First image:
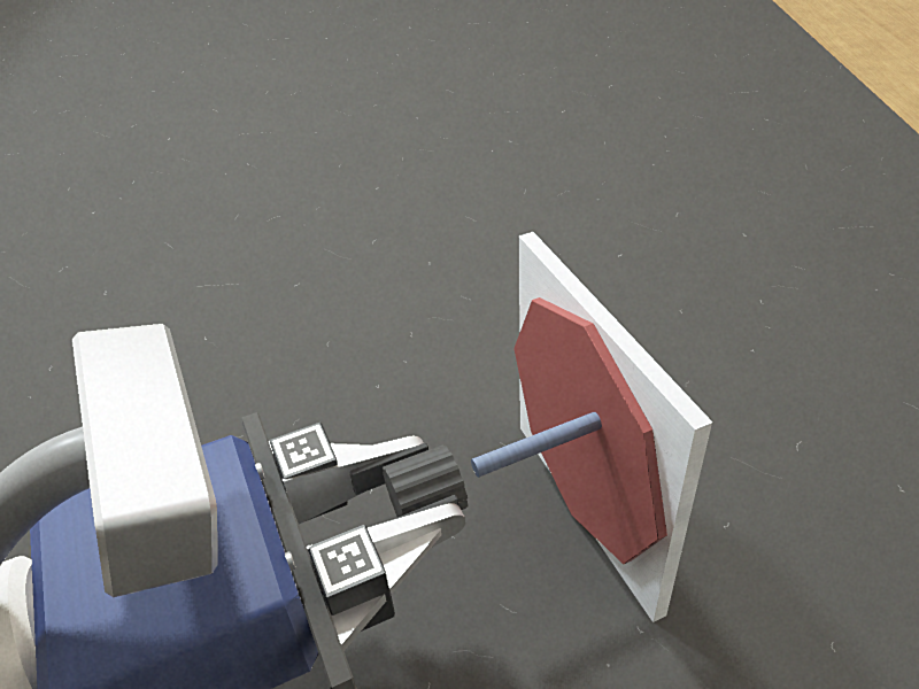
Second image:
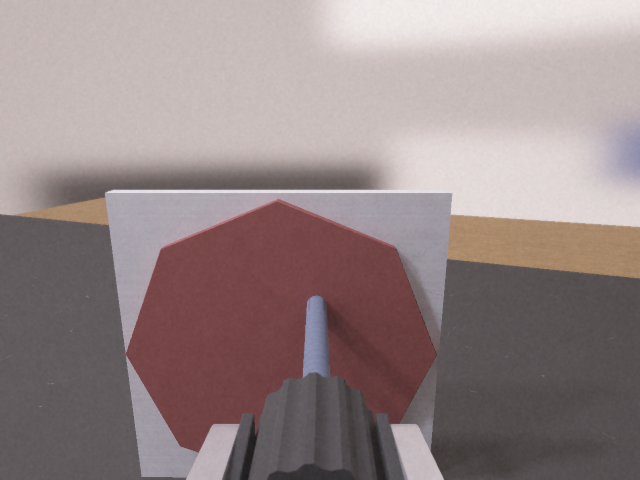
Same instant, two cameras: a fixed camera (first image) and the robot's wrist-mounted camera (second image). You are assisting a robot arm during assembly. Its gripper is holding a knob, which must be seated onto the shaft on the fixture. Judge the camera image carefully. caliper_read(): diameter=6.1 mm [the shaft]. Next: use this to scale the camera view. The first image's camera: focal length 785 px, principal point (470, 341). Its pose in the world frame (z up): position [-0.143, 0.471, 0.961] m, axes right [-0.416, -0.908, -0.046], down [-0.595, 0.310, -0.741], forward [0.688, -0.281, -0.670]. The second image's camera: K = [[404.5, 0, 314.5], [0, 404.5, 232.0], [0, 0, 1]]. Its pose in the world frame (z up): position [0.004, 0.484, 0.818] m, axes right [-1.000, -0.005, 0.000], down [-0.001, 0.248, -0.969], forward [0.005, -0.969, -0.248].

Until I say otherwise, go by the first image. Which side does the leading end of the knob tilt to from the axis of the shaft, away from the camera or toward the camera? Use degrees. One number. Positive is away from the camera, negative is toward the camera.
-1
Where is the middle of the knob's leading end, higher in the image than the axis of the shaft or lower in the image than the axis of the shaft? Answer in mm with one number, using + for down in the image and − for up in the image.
0.0
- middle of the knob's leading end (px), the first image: (454, 476)
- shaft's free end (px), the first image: (474, 468)
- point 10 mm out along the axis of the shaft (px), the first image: (445, 479)
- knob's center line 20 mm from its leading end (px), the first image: (394, 499)
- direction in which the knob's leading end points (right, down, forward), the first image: [0.91, -0.31, 0.26]
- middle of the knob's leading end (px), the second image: (316, 421)
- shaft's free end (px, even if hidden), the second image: (316, 397)
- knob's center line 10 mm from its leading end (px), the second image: (315, 465)
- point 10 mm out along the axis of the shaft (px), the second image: (316, 433)
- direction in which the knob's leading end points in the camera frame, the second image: [0.02, -0.26, 0.97]
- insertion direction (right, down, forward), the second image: [0.01, -0.25, 0.97]
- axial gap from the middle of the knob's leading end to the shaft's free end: 7.0 mm
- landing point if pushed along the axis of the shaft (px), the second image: (316, 397)
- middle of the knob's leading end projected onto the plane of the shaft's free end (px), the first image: (474, 468)
